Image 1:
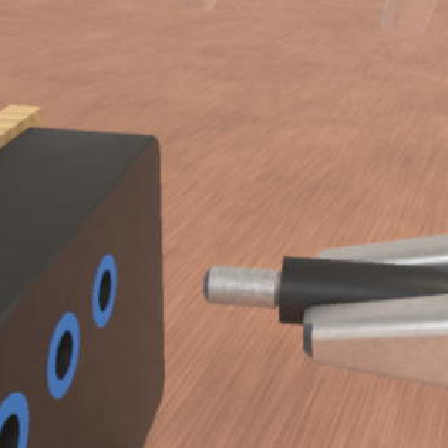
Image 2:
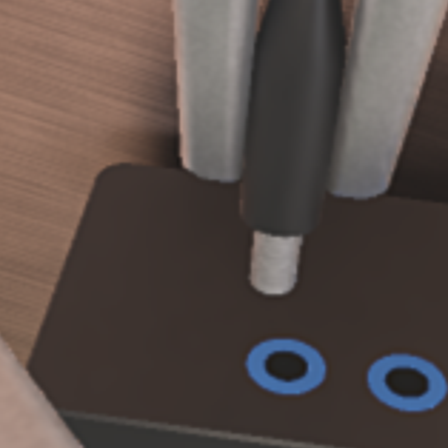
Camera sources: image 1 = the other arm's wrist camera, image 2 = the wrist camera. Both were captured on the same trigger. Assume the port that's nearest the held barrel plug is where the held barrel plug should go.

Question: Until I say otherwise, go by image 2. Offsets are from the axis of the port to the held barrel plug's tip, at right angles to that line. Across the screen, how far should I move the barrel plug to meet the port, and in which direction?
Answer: 3.1 mm to the right

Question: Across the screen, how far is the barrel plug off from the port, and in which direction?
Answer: 3.1 mm to the left

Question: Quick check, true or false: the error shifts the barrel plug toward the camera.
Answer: True

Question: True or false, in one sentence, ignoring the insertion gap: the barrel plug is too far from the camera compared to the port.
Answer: False, it is not too far from the camera.
